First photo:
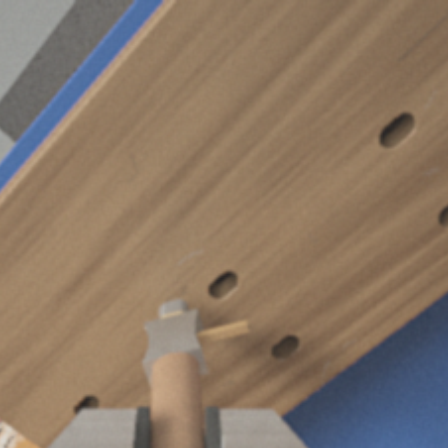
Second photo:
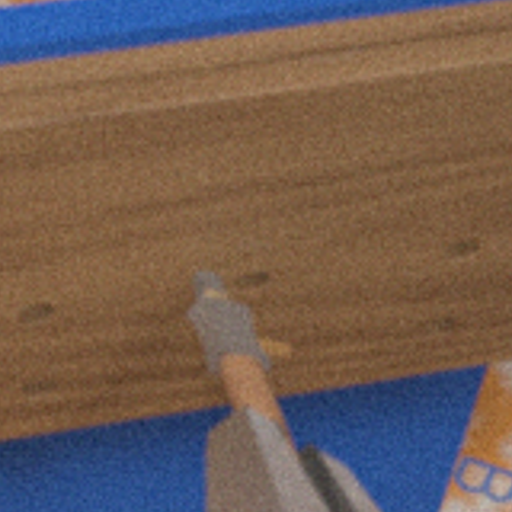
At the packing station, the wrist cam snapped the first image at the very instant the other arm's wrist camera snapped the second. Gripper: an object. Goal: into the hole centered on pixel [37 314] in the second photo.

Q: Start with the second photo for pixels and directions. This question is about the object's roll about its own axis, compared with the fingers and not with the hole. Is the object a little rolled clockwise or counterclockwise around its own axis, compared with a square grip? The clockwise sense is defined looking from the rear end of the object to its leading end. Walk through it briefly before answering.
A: Across its leading end, its midline runs from (201, 283) to (209, 272)
Square in the fingers, that would run from (200, 282) to (211, 272)
So it's rolled about 16° counterclockwise
So: Counterclockwise
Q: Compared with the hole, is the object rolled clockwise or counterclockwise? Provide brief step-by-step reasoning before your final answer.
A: Across its leading end, its midline runs from (201, 283) to (209, 272)
Matched to the hole, that would run from (205, 283) to (206, 272)
So it's rolled about 29° clockwise
So: Clockwise
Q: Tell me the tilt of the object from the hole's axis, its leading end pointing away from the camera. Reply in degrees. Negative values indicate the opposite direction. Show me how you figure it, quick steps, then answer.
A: Leading end at (205, 277)
20 mm back along its center line: (240, 366)
If it were straight, that would be at (240, 364)
The difference has a component of 1.7 px away from the camera
At about 4.47 px/mm, that's 1.7 / 4.47 = 0.4 mm
Its rear end leans asin(0.4 / 20) = 1° that way, so its leading end points towards the camera
So: -1
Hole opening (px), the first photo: (87, 407)
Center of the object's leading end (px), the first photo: (174, 307)
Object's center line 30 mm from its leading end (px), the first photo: (176, 403)
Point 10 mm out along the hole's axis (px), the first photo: (81, 437)
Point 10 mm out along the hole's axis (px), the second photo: (49, 357)
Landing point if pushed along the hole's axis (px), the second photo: (203, 272)
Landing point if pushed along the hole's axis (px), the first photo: (174, 304)
